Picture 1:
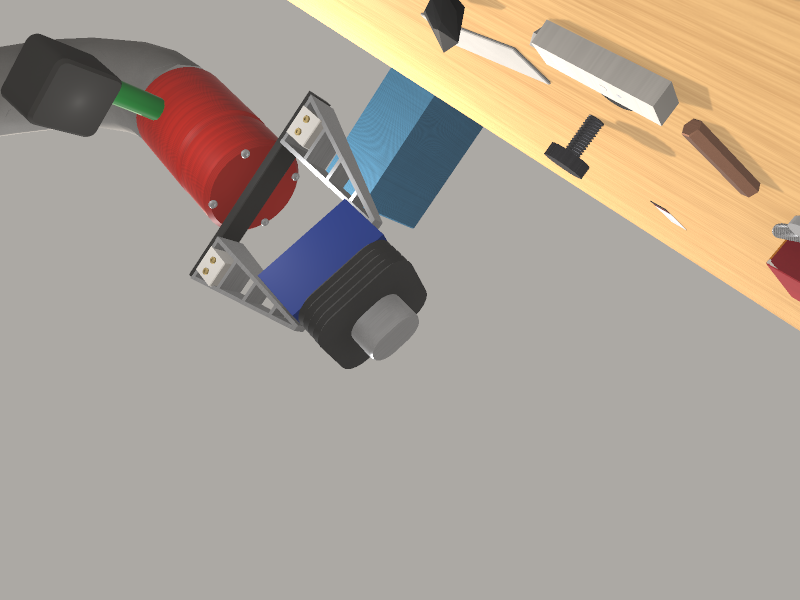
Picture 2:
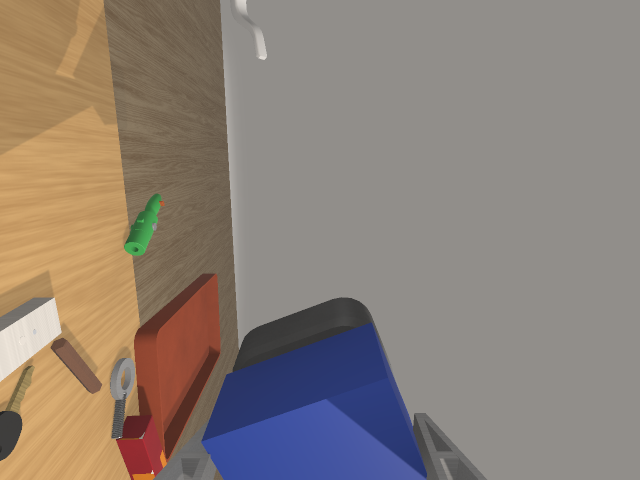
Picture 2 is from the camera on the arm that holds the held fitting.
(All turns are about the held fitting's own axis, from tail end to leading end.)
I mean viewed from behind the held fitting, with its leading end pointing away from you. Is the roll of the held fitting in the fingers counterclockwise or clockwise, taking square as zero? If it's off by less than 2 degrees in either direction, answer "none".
Counterclockwise

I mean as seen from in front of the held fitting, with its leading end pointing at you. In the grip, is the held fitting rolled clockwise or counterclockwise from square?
Clockwise

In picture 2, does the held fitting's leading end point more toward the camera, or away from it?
Away
